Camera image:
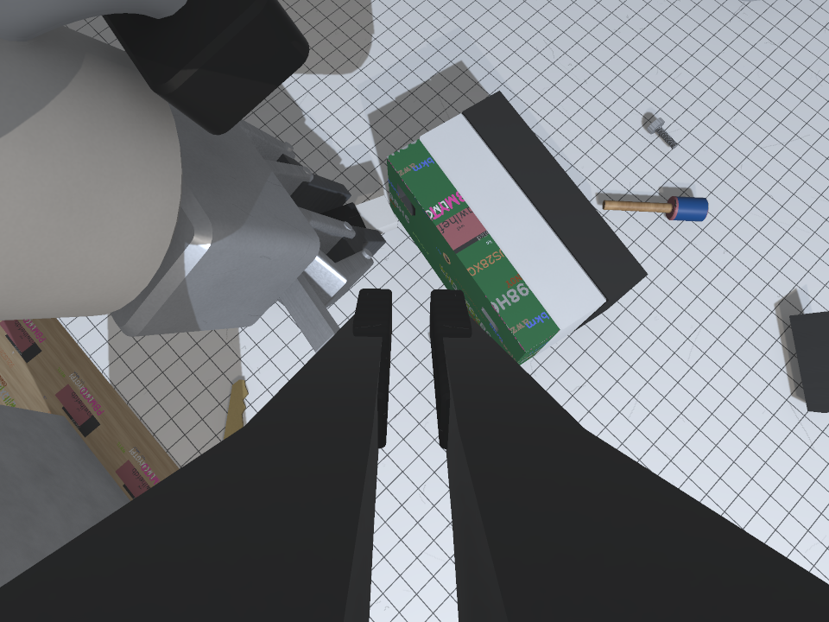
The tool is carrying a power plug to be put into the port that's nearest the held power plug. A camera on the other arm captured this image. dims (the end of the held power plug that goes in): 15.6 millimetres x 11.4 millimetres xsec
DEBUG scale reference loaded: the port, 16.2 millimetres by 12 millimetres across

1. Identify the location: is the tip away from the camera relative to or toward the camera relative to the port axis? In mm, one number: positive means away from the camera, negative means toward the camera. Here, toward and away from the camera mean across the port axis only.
4.0

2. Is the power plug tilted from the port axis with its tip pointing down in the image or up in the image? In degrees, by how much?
Down, 10°

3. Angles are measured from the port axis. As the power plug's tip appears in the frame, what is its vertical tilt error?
Tip tilted down

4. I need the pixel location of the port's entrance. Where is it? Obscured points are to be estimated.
[406, 201]

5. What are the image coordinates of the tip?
[390, 213]

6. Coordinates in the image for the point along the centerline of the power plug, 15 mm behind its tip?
[362, 224]

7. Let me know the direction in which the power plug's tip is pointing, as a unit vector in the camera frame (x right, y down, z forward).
[0.90, -0.37, 0.22]

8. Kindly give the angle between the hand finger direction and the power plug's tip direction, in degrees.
52°

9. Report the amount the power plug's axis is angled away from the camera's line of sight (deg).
76°

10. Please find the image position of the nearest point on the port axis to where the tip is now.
[390, 210]

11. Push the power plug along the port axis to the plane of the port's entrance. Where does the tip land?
[406, 205]

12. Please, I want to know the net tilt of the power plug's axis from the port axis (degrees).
10°
